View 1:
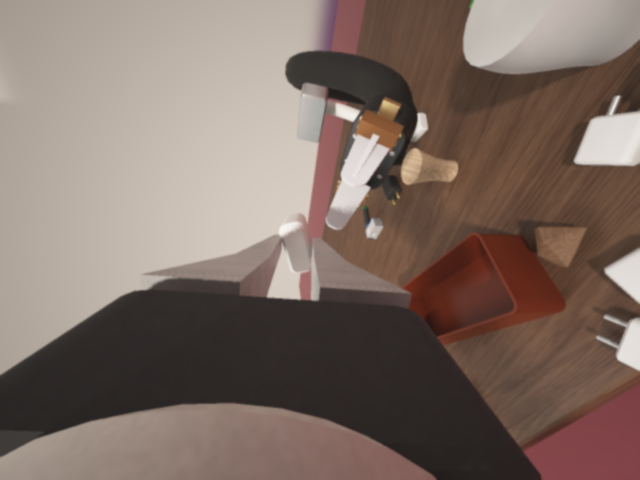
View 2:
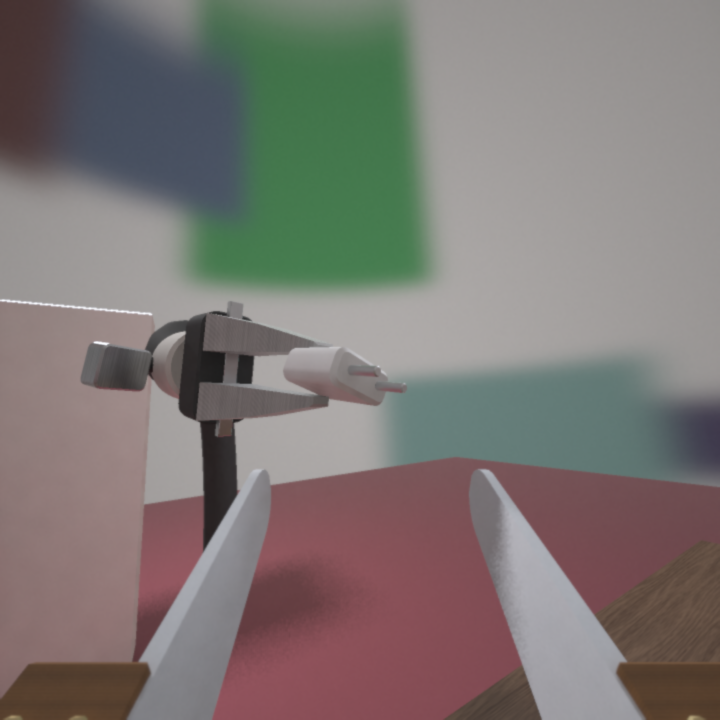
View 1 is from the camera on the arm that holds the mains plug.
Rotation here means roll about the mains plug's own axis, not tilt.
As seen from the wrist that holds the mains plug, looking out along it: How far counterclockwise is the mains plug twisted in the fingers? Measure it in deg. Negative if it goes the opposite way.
18.5

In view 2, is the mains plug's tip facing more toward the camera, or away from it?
toward

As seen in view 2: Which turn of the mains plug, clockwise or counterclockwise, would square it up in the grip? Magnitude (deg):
counterclockwise, 18.5°
